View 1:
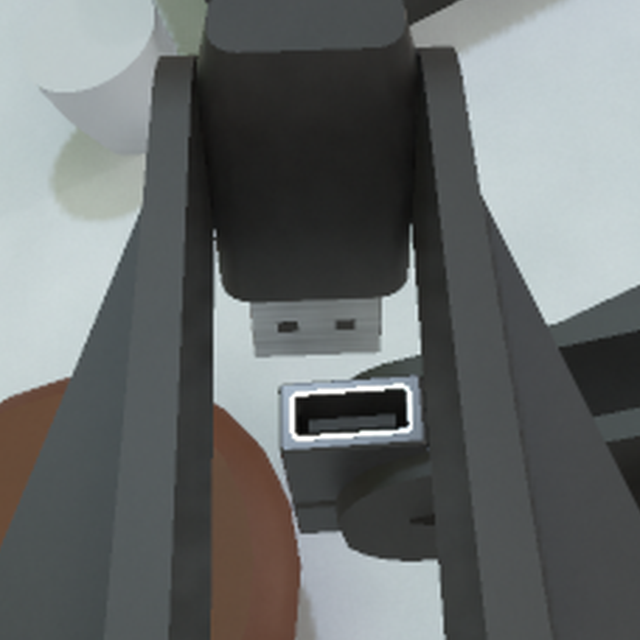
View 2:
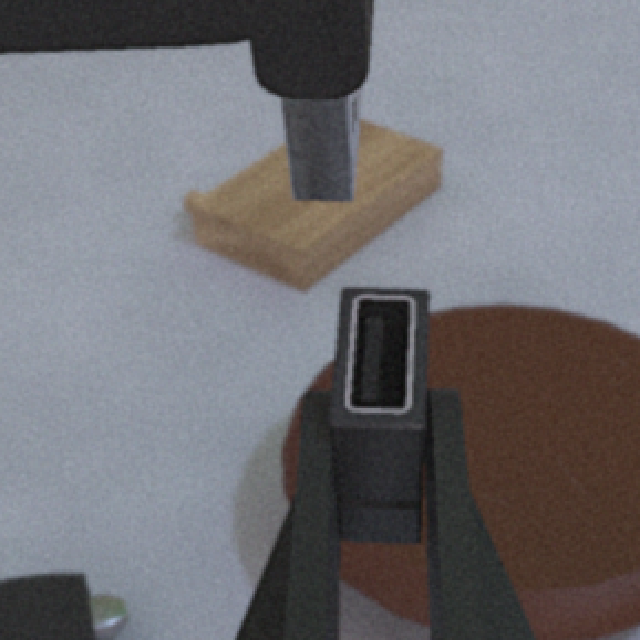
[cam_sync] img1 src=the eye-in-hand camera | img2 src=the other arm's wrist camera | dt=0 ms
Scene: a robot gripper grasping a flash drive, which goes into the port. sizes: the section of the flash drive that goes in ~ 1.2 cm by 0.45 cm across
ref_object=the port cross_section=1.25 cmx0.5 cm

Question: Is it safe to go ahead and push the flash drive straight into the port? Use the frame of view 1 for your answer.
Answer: No. Tilt the flash drive's rear end 4° left, pivoting on its leading end. Shift the flash drive 2.3 mm right and 3.5 mm away from the camera. Then push it straight in.
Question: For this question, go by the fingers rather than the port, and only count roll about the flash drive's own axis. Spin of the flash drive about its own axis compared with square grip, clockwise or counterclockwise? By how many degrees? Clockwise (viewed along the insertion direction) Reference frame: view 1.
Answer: 0°
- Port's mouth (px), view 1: (351,412)
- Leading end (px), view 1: (316,335)
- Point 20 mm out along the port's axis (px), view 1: (337,319)
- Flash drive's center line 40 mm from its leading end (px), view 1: (307,64)
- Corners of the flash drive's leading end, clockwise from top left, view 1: (254,318), (378,313), (380,353), (254,358)
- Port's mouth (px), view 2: (381,352)
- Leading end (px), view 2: (328,141)
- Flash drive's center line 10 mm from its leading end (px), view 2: (320,37)
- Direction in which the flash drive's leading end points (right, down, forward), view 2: [0.00, 0.49, 0.87]
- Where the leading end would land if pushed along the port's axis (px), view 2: (342,334)
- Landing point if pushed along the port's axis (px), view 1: (335,444)
